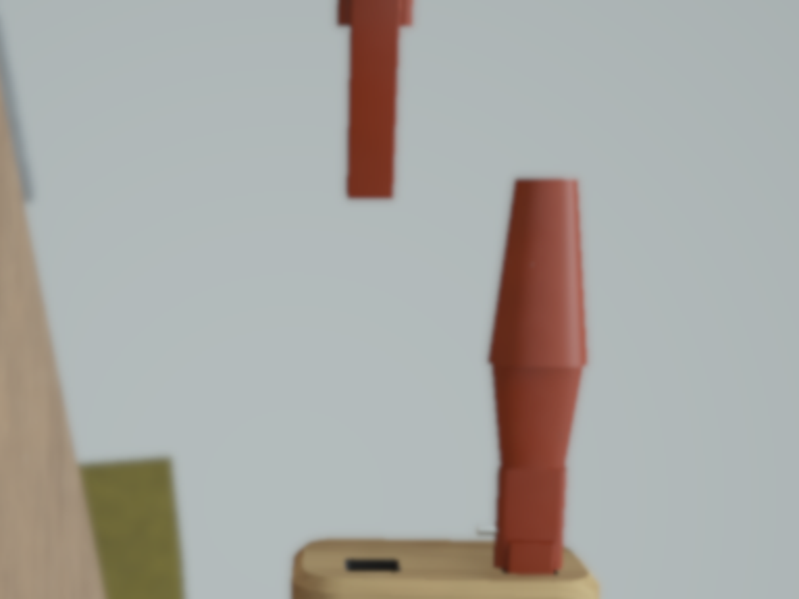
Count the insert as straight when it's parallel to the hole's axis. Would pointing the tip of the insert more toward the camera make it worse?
No
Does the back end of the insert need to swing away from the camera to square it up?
Yes
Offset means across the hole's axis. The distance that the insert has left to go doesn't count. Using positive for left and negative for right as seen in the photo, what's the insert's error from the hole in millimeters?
+1.1 mm
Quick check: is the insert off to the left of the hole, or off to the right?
It's off to the left.
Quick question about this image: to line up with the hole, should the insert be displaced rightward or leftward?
It should be displaced rightward.
